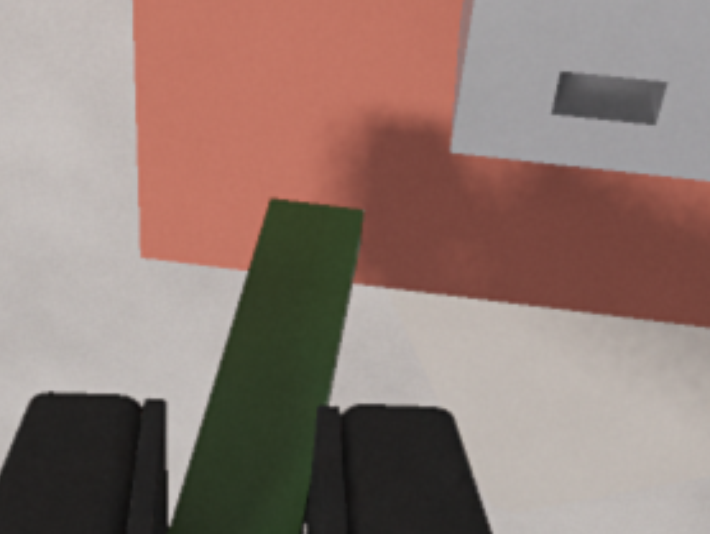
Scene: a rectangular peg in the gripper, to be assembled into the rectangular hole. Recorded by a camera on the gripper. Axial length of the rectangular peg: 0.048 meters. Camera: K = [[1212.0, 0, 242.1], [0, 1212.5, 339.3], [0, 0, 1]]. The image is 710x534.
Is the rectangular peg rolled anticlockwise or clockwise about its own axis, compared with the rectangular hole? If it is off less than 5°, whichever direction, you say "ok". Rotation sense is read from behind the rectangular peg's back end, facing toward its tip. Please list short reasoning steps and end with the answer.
Across its tip, its midline runs from [269, 215] to [362, 227]
Matched to the rectangular hole, that would run from [269, 215] to [362, 227]
So it's rolled about 0°
So: ok
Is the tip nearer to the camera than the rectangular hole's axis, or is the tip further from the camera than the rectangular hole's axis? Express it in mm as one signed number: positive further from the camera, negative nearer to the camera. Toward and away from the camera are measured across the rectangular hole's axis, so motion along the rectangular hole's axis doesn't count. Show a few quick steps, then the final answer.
Tip at [315, 221], rectangular hole at [608, 98]
Gap along the axis ≈ 4.0 mm
Pushed straight in, it lands at [320, 200]
Its miss has a component of 112.0 px further from the camera
Scale that way ≈ 8.74 px/mm
Offset = 112.0 / 8.74 = 12.8 mm
So: +12.8
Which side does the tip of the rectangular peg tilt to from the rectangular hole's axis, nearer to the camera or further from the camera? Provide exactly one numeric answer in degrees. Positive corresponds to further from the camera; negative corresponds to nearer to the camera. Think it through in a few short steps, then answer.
Tip at [315, 221]
30 mm back along its center line: [265, 422]
If it were straight, that would be at [272, 415]
The difference has a component of 8.0 px further from the camera
At about 8.76 px/mm, that's 8.0 / 8.76 = 0.9 mm
Its back end leans asin(0.9 / 30) = 2° that way, so its tip points nearer to the camera
So: -2
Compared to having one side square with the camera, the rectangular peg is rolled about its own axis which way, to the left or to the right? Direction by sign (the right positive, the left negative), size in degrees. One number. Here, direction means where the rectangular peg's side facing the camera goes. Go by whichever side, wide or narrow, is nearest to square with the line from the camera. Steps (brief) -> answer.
Across its tip, its midline runs from [269, 215] to [362, 227]
Square to the camera, that would run from [270, 209] to [361, 232]
So it's rolled about 8° to the left
So: -8
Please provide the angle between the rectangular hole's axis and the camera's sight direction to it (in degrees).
28°
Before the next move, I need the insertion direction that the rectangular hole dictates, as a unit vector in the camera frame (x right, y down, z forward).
[0.17, -0.62, 0.77]
